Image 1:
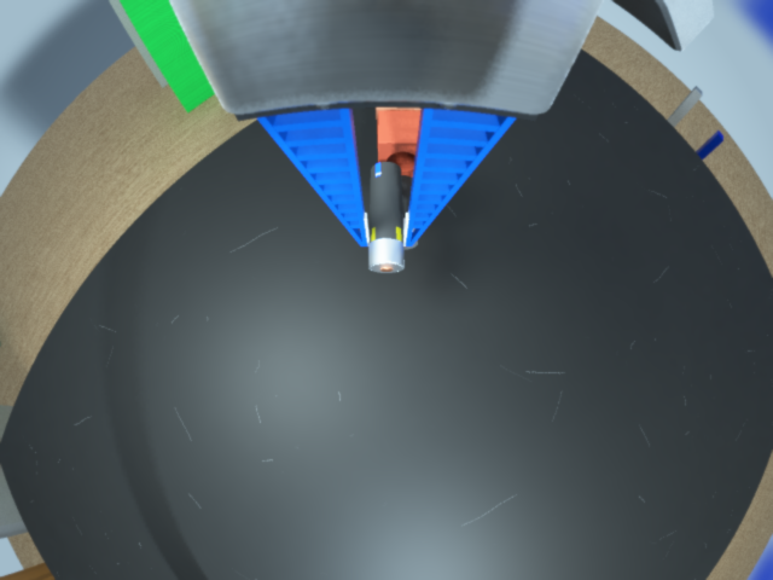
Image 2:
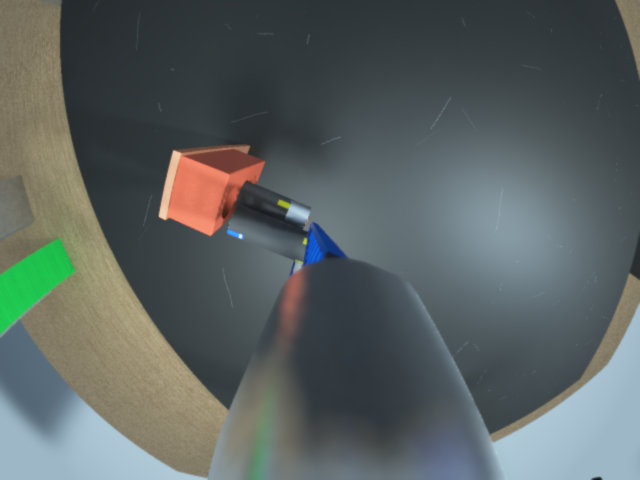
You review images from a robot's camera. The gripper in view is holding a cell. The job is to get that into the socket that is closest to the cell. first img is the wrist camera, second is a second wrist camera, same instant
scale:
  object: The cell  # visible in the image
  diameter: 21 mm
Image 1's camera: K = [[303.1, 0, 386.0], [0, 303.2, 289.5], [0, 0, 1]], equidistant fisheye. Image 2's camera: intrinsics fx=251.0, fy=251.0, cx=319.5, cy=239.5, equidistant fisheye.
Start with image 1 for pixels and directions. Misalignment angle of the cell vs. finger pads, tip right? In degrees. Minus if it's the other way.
0

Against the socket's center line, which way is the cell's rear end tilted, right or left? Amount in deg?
0 degrees

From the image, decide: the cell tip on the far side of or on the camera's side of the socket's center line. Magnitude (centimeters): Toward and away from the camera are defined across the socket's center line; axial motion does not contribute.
Far side, 0.32 cm

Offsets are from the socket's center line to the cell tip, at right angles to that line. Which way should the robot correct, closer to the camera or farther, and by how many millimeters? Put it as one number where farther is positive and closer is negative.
-3.2 mm
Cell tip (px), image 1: [386, 170]
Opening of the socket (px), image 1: [402, 162]
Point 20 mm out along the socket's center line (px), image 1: [403, 185]
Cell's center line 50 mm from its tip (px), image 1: [386, 237]
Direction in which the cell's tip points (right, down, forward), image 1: [0.00, -0.97, 0.24]
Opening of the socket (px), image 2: [229, 202]
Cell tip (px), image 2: [233, 219]
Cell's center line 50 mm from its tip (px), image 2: [303, 247]
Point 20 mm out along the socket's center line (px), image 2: [258, 214]
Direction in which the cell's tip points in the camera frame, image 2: [-0.91, -0.36, -0.18]
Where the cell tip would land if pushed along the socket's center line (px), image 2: [226, 216]
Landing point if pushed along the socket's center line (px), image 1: [386, 165]

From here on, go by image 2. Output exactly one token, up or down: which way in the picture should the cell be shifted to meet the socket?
up

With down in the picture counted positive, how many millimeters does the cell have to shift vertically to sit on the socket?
-8.9 mm
